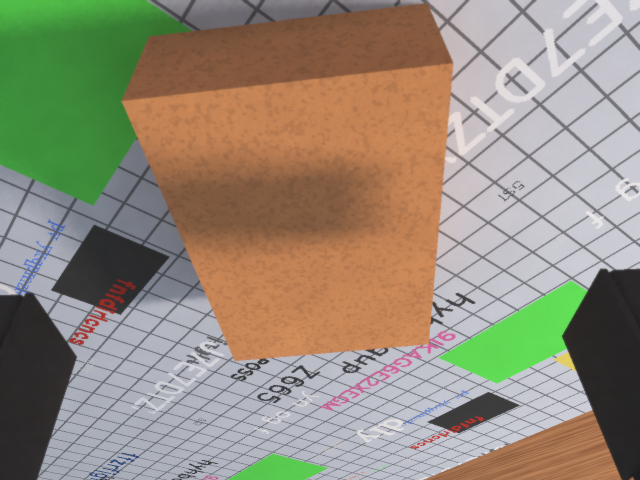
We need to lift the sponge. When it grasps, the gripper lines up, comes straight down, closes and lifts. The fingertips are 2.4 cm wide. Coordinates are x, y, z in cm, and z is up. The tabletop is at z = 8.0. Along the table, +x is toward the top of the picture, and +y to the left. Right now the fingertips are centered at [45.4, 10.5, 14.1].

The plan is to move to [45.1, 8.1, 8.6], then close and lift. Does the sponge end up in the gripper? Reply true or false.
false
